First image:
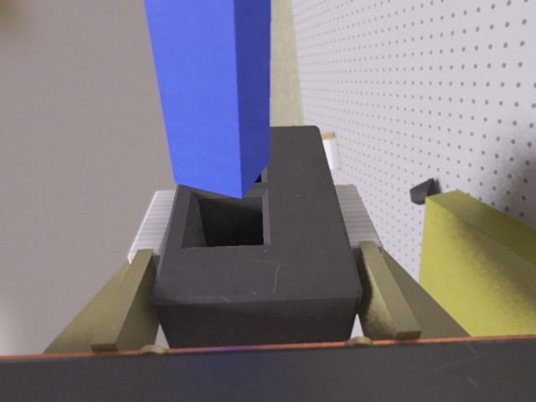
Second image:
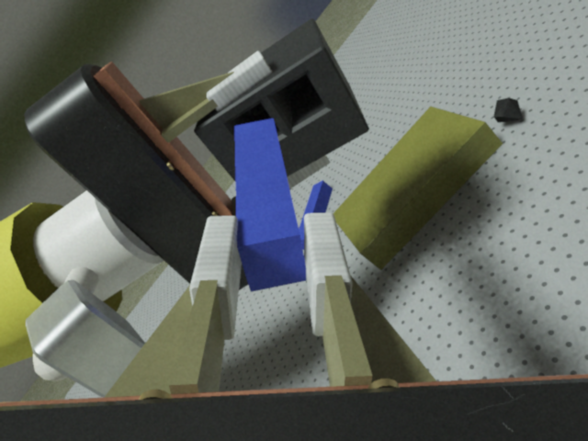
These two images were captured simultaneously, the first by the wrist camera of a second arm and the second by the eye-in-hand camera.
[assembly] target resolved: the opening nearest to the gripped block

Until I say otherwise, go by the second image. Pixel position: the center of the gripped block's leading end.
[258, 140]
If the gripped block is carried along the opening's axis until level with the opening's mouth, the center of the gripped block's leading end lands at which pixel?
[258, 128]
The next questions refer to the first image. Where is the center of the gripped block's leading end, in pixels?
[224, 171]
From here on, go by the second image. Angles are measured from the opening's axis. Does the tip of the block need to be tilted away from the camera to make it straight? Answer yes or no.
no
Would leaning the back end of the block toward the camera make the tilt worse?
Yes
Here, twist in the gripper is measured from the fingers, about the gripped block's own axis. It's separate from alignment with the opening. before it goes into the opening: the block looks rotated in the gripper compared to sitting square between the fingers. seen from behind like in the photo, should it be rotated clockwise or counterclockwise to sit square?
clockwise
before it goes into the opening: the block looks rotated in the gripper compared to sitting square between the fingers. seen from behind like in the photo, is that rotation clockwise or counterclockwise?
counterclockwise
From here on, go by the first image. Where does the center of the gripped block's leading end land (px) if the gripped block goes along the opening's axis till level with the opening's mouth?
[228, 211]
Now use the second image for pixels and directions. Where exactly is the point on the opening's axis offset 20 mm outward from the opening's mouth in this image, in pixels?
[253, 148]
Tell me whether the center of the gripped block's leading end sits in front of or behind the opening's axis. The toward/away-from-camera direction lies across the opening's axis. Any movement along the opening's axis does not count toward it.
In front
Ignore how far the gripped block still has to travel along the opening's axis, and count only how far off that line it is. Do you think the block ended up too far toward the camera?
Yes
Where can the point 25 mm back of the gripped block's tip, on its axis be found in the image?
[261, 165]
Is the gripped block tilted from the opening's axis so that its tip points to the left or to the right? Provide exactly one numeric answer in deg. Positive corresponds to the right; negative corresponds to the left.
-5
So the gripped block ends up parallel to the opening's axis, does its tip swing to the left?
No
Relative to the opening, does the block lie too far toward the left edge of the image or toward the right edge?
It lies too far toward the right edge.
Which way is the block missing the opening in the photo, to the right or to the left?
It's missing it to the right.
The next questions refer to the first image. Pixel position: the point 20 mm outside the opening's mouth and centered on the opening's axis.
[220, 152]
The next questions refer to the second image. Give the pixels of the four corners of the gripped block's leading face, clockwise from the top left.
[234, 125], [273, 118], [280, 153], [243, 160]
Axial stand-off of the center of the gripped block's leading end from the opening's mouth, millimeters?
13.1 mm
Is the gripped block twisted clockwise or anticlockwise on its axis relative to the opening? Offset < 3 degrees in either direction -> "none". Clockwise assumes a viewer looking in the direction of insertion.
Clockwise
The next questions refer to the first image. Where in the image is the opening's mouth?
[227, 215]
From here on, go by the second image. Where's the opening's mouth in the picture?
[255, 129]
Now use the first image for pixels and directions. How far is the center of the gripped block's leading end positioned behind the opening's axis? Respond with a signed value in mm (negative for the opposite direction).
1.8
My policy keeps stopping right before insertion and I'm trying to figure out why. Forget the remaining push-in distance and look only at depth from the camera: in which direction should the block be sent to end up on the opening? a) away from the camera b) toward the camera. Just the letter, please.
b
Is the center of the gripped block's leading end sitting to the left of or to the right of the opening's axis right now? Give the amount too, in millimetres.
0.3 mm right
